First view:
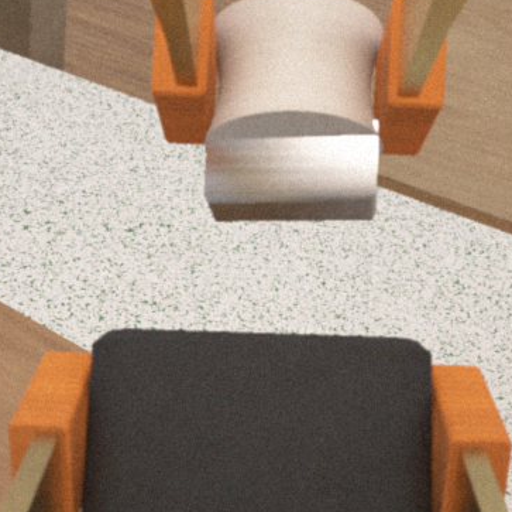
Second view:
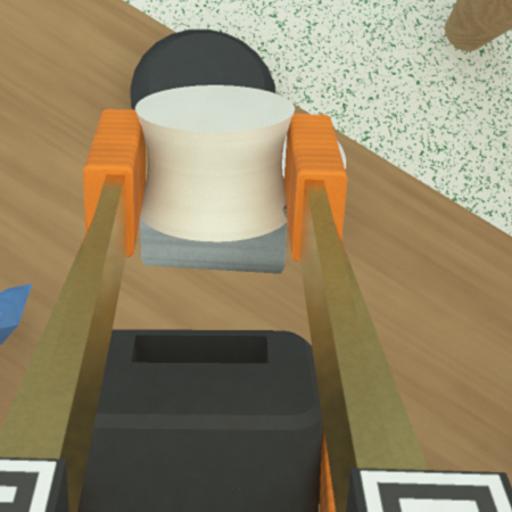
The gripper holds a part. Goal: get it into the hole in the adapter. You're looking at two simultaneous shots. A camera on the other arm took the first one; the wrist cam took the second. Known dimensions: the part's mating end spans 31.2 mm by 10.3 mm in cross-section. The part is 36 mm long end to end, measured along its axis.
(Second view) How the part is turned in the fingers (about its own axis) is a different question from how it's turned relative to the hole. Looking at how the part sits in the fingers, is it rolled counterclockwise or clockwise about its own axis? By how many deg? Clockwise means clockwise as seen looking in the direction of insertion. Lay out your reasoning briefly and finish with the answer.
Across its leading end, its midline runs from [149, 255] to [281, 263]
Square in the fingers, that would run from [148, 258] to [281, 259]
So it's rolled about 6° clockwise
=> Clockwise, 6°
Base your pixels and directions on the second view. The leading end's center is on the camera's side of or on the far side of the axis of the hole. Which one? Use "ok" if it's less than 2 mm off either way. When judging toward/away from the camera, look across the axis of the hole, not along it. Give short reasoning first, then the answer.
The second view: leading end at [215, 259], hole at [200, 348]
The first view: leading end at [291, 211], hole at [266, 361]
Let g be the gap along the axis, d the offset away from the second view's camera, and s the offset to the right in the second view
s ≈ 3.5 mm
In the second view it looks 19.1 mm out along the axis: 0.82 g + 0.57 d - 0.01 s = 19.1
In the first view it looks 27.6 mm out along the axis: 0.98 g - 0.2 d - 0.01 s = 27.6
Solving: g = 27.1 mm, d = -5.4 mm
=> Camera's side
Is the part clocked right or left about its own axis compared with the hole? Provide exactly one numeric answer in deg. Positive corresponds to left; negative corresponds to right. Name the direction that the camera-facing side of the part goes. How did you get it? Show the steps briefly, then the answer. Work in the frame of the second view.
Across its leading end, its midline runs from [149, 255] to [281, 263]
Matched to the hole, that would run from [148, 258] to [281, 259]
So it's rolled about 6° left
=> 6
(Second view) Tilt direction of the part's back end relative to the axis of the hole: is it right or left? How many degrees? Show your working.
Leading end at [215, 259]
30 mm back along its center line: [214, 131]
If it were straight, that would be at [214, 132]
The difference has a component of 0.3 px right
At about 4.73 px/mm, that's 0.3 / 4.73 = 0.1 mm
Its back end leans asin(0.1 / 30) = 0° that way
=> 0°
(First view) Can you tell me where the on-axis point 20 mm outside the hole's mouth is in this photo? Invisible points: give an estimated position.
[270, 256]
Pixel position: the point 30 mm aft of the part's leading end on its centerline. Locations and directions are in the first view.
[295, 63]
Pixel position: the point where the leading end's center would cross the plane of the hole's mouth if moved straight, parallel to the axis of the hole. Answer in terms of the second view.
[215, 362]
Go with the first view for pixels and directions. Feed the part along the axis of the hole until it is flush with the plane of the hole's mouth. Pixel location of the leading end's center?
[287, 355]
